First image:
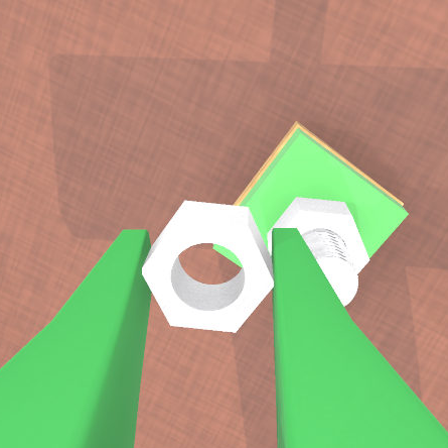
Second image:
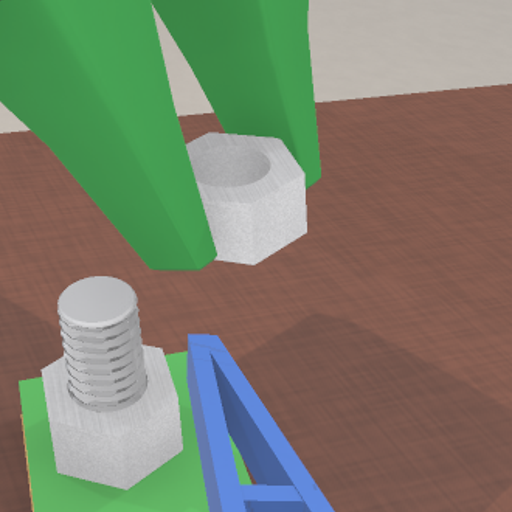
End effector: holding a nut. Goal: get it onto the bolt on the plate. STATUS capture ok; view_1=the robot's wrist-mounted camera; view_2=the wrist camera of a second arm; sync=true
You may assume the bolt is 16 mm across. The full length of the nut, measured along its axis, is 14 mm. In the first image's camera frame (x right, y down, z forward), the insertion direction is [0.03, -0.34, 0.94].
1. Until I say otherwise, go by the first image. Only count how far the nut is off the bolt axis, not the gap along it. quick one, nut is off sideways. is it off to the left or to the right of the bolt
to the left

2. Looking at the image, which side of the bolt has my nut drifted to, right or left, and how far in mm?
Left, 28.0 mm

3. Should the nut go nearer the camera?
No

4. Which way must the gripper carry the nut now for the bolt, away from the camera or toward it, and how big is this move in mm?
Away from the camera, 13.7 mm.

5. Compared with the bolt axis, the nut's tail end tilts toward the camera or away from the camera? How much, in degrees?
0 degrees

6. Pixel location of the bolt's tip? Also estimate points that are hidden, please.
[328, 285]

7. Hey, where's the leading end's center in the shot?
[211, 254]

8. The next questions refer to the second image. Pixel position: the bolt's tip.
[96, 298]

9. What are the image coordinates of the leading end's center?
[233, 224]

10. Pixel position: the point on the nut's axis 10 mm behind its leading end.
[229, 181]

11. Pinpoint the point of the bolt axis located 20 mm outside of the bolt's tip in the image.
[84, 210]

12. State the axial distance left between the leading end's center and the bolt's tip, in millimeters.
5.7 mm

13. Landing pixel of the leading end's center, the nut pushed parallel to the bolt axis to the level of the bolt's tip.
[234, 248]

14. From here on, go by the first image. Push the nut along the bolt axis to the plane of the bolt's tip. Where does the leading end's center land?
[213, 245]
